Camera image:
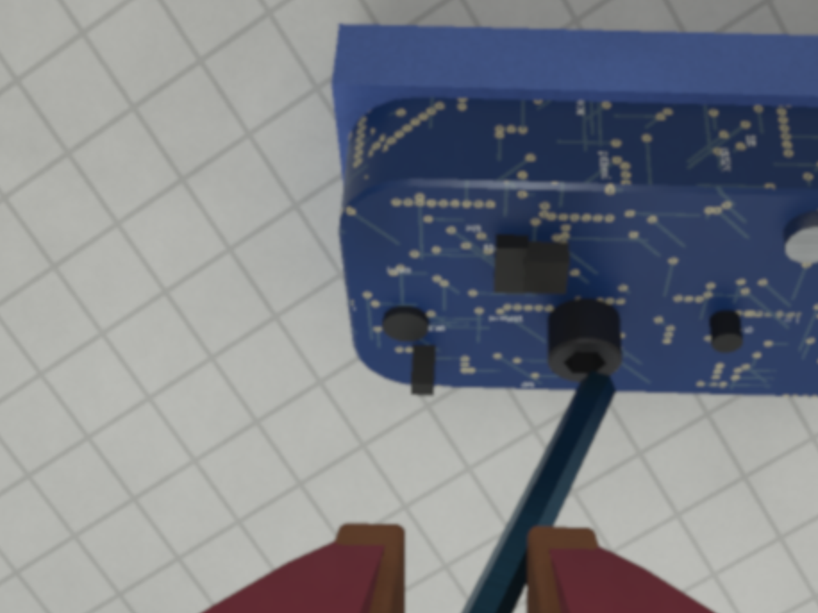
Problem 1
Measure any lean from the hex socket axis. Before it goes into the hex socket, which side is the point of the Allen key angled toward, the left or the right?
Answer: It's angled toward the right.
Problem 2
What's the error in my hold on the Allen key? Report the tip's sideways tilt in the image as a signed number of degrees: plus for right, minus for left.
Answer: 16°
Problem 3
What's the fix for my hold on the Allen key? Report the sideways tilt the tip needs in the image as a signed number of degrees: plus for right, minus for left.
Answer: -16°
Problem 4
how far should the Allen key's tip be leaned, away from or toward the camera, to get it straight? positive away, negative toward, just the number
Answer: -24°
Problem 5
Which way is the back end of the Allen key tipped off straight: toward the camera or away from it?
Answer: The back end is tipped toward the camera.
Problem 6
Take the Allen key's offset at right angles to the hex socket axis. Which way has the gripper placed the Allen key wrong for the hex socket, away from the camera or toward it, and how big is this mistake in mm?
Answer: Away from the camera, 1.6 mm.
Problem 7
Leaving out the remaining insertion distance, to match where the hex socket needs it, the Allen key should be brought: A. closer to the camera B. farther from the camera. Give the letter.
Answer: A
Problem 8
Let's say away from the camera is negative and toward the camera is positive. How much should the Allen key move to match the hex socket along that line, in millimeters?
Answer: +1.6 mm
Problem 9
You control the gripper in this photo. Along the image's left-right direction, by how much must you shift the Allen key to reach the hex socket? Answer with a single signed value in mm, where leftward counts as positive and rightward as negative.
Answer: +1.8 mm
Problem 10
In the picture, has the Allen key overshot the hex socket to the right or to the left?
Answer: It has overshot to the right.
